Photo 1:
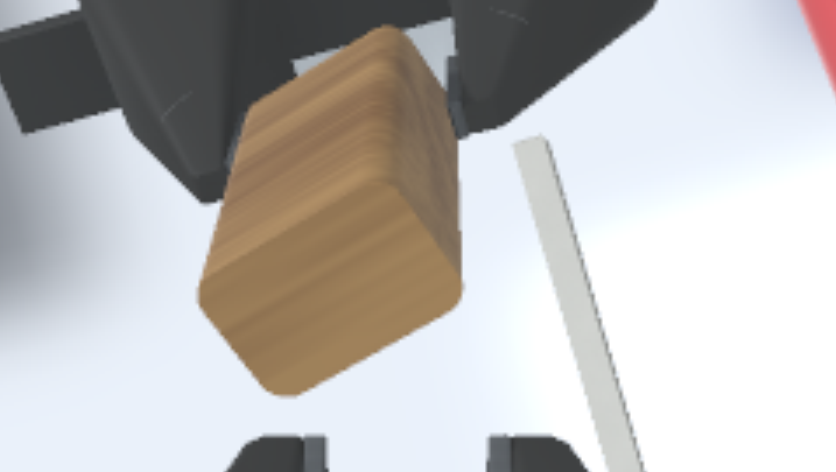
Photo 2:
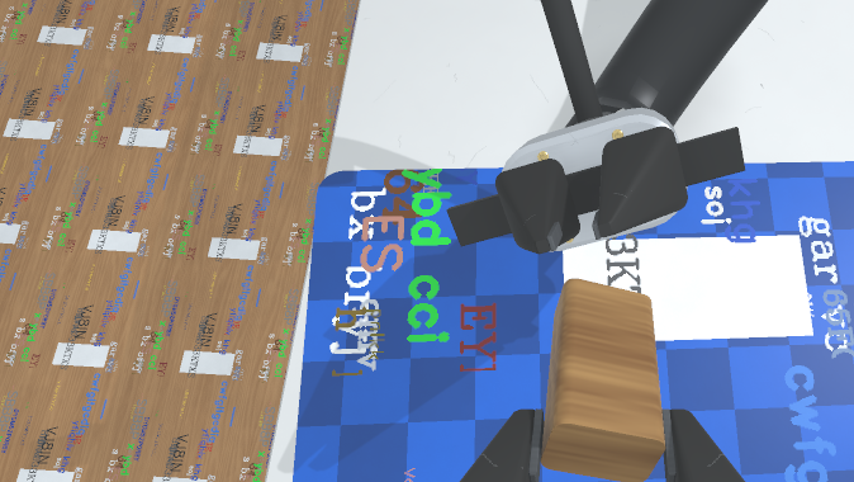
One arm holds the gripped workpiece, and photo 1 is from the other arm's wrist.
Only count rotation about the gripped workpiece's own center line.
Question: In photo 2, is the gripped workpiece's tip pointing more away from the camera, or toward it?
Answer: away
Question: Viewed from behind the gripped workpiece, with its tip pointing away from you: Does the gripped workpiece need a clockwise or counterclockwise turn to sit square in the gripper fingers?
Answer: counterclockwise
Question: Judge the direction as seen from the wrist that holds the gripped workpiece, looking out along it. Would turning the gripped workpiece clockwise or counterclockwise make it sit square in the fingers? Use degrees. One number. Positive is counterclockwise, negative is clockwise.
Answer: 17
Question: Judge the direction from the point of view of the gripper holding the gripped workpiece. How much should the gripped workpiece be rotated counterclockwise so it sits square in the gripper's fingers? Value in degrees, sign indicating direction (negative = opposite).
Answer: 17
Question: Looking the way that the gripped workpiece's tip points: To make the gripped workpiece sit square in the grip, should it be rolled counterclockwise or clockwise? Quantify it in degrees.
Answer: counterclockwise, 17°
